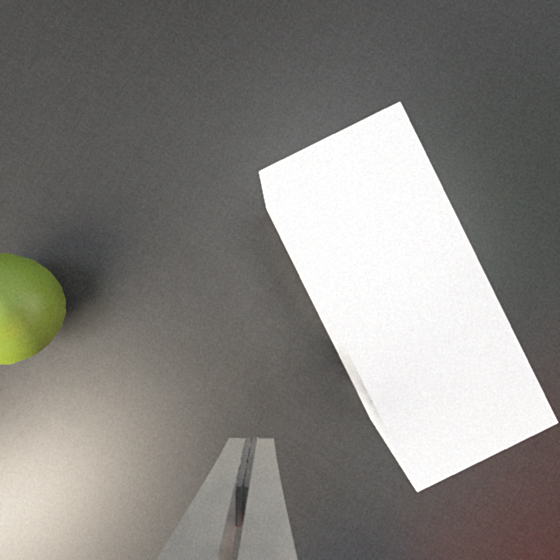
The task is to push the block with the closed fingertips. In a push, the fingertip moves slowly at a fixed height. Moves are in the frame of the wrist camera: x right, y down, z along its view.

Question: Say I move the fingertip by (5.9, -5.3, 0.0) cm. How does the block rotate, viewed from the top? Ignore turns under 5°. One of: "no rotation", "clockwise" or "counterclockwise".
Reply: counterclockwise
